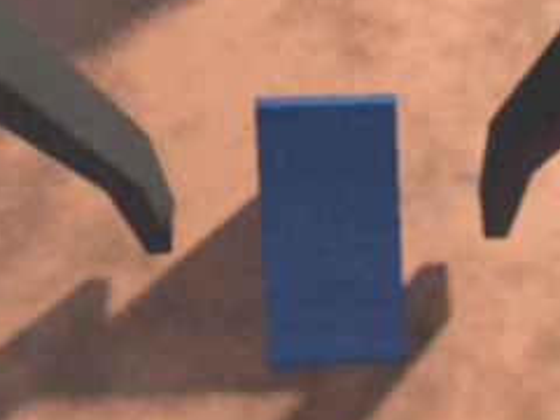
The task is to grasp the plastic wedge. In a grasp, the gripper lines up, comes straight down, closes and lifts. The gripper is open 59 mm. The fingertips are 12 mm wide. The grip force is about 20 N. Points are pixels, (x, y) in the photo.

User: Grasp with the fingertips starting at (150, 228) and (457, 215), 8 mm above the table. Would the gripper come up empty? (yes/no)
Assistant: no
